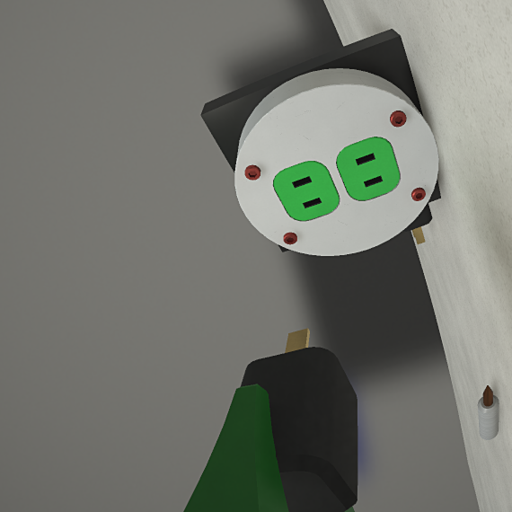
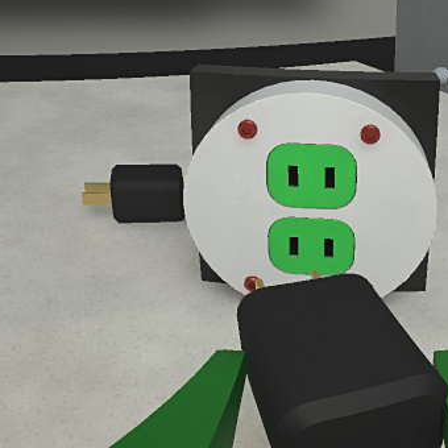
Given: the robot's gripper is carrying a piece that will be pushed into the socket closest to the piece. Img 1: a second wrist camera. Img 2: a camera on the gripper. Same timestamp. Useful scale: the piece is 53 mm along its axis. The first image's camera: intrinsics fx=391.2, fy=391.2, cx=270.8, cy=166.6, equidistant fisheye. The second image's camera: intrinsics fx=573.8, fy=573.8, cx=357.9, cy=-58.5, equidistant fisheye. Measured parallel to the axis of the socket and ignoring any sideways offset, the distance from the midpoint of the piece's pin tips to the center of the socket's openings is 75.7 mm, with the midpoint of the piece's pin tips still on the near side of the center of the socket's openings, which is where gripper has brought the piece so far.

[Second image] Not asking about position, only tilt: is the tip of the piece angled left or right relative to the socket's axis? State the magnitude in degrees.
19° left
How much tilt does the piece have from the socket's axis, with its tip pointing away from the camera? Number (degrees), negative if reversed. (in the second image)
4
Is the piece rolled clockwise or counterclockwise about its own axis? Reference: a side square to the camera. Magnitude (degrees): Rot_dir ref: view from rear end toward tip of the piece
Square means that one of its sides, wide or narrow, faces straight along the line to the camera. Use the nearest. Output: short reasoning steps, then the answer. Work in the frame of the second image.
Across its tip, its midline runs from [255, 289] to [316, 279]
Square to the camera, that would run from [257, 296] to [315, 273]
So it's rolled about 16° clockwise
=> 16° clockwise
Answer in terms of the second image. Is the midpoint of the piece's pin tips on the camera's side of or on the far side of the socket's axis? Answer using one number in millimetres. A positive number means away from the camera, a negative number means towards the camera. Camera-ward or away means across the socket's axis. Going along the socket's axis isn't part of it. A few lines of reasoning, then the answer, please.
The second image: tip at [286, 285], socket at [311, 177]
The first image: tip at [307, 346], socket at [307, 192]
Let g be the gap along the axis, d the offset away from the second image's camera, and s the offset to the right in the second image
s ≈ -1.1 mm
In the second image it looks 26.2 mm out along the axis: 0.41 g + 0.91 d + 0.01 s = 26.2
In the first image it looks 47.1 mm out along the axis: 0.61 g - 0.08 d - 0.79 s = 47.1
Solving: g = 75.1 mm, d = -5.0 mm
=> -5.0
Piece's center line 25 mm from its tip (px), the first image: [299, 407]
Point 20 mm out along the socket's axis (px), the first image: [310, 222]
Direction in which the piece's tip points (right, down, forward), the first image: [0.15, -0.26, 0.95]
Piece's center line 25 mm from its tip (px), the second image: [318, 351]
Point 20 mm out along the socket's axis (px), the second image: [306, 201]
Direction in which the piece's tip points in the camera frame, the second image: [-0.34, 0.00, 0.94]
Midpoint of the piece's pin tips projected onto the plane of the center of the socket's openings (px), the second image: [310, 163]
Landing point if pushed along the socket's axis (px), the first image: [296, 196]
